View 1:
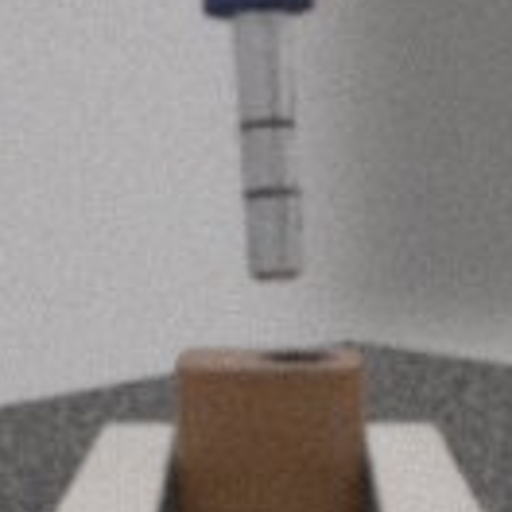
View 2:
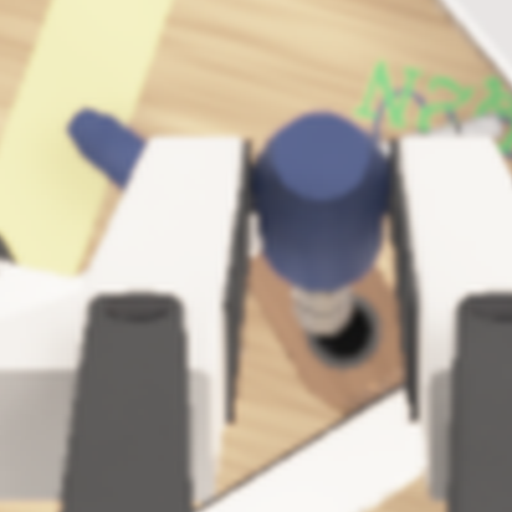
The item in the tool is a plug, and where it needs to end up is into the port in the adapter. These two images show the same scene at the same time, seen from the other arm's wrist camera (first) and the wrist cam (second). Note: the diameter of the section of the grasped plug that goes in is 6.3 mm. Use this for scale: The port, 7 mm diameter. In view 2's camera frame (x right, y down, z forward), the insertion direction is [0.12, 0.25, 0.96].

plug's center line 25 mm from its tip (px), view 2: (321, 244)
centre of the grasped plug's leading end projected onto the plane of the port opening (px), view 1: (277, 358)
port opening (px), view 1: (296, 357)
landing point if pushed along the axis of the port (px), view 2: (330, 316)
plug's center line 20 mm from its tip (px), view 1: (265, 100)
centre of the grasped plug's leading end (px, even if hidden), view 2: (321, 307)
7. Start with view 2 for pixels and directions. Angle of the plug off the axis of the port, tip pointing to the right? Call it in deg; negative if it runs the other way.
-6.1
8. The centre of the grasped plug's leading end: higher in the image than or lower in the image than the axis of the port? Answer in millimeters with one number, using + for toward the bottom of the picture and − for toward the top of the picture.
-1.7
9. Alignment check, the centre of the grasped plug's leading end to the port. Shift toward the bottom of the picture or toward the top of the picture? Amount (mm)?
1.7 mm down
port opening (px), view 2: (343, 330)
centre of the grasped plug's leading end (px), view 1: (277, 280)
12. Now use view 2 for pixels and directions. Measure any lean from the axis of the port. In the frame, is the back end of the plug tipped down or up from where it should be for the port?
up
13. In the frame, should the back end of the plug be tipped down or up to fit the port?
down
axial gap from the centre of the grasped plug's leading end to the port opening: 8.7 mm
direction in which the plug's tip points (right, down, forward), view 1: [0.07, 1.00, 0.04]
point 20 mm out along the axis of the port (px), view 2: (325, 310)
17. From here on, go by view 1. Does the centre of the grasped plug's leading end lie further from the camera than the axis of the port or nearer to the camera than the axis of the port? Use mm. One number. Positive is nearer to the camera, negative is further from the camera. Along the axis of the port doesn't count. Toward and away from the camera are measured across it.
0.5
